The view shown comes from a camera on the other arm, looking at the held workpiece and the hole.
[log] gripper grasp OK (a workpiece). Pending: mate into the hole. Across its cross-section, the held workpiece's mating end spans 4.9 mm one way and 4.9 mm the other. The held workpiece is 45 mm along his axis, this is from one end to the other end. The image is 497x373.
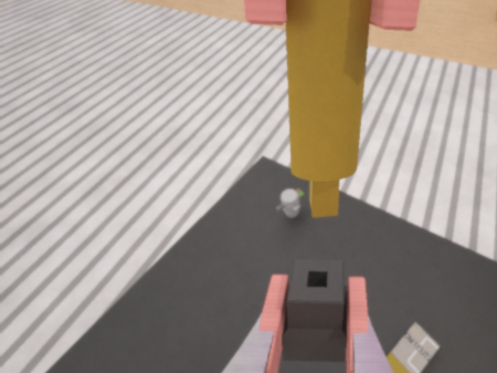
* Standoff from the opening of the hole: 28.4 mm
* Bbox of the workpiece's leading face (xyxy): [310, 200, 337, 218]
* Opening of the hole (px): x=317, y=278
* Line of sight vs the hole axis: 40.8°

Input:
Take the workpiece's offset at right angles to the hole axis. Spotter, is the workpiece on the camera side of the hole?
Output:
Yes

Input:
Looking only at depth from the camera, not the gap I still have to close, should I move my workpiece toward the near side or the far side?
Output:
Toward the far side.
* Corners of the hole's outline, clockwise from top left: x=308, y=270, x=327, y=271, x=326, y=287, x=306, y=286
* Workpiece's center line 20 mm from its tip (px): x=325, y=114

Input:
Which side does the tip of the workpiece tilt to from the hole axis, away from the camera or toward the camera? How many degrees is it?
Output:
Away, 1.6°

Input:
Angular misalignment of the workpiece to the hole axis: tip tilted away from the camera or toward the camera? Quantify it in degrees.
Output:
Away, 1.6°
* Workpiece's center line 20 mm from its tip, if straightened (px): x=326, y=113

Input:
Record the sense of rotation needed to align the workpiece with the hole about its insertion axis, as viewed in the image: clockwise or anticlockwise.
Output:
clockwise

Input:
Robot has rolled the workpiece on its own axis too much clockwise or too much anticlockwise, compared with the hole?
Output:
anticlockwise

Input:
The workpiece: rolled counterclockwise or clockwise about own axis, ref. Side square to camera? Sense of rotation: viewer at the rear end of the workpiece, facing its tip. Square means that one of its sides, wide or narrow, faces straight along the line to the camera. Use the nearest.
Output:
Counterclockwise
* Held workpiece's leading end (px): x=323, y=208
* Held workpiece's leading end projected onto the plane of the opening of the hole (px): x=320, y=303
